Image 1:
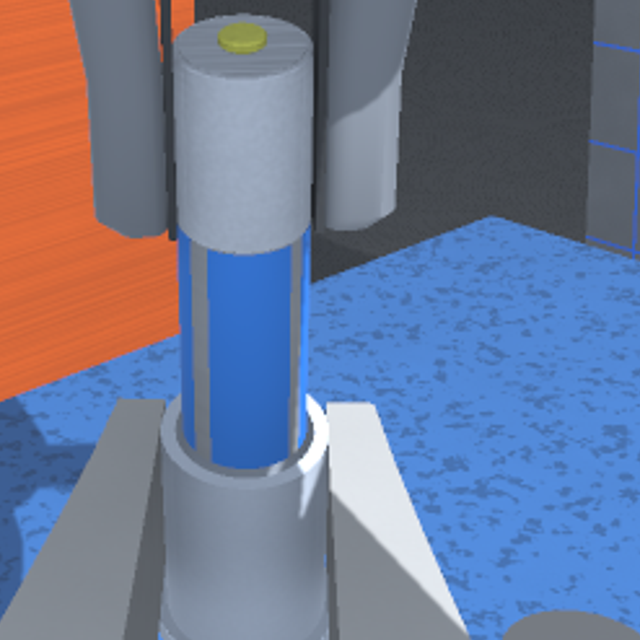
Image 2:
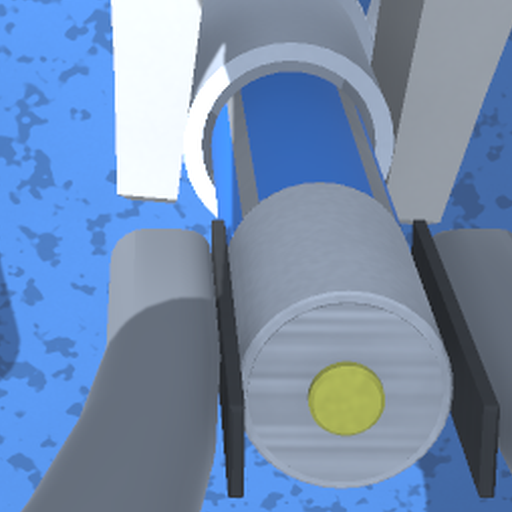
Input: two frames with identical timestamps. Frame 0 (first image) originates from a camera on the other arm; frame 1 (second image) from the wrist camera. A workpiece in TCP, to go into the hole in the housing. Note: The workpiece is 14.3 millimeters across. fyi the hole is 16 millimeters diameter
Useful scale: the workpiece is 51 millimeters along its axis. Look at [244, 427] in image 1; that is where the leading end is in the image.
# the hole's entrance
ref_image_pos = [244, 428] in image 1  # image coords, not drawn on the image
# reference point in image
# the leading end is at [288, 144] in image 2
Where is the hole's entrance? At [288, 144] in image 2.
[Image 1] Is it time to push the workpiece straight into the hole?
Yes. It's lined up and straight, so slide it straight in.

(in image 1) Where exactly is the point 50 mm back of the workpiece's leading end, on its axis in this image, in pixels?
[242, 44]

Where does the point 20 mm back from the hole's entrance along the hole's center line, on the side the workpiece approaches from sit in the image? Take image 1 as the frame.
[243, 288]

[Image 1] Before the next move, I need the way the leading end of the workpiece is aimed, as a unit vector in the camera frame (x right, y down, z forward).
[0.04, 0.89, 0.46]

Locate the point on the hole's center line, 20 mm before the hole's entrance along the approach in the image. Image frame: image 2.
[306, 224]

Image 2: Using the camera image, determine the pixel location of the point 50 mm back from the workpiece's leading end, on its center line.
[345, 394]

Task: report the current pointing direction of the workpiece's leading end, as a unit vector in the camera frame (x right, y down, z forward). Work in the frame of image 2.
[0.00, -0.29, 0.96]

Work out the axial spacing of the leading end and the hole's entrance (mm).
0 mm

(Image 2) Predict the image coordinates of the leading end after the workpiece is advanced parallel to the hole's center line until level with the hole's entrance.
[288, 144]

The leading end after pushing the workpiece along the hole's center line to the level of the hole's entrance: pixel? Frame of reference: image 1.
[244, 428]
